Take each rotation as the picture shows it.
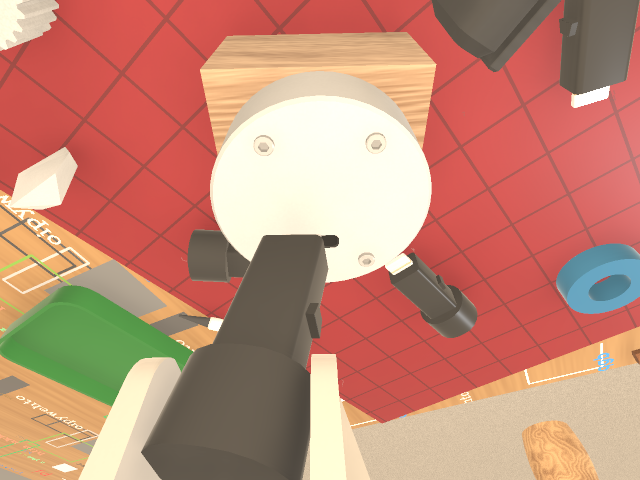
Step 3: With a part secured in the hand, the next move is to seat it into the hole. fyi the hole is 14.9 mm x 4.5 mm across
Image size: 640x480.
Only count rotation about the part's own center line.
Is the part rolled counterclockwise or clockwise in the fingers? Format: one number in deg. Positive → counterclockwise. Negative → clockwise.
+7
